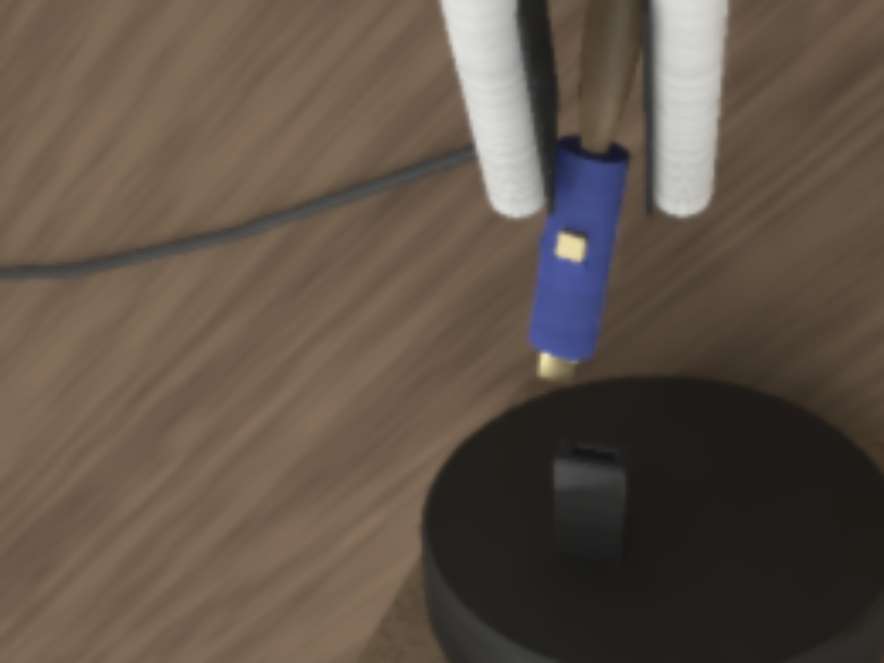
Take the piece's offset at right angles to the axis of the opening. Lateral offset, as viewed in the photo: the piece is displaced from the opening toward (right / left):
Left
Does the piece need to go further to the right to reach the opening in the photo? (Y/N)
Y
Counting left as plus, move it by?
-4.4 mm
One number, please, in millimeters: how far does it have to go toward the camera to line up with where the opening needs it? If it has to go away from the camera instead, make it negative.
+14.4 mm
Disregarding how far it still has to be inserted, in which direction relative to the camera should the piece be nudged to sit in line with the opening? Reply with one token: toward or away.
toward
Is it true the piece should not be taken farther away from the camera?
Yes
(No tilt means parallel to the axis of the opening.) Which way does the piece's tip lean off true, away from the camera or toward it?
Away
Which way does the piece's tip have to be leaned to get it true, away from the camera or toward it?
Toward
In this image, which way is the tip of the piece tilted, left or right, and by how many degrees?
Left, 8 degrees
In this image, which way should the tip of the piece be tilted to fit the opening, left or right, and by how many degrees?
Right, 8 degrees
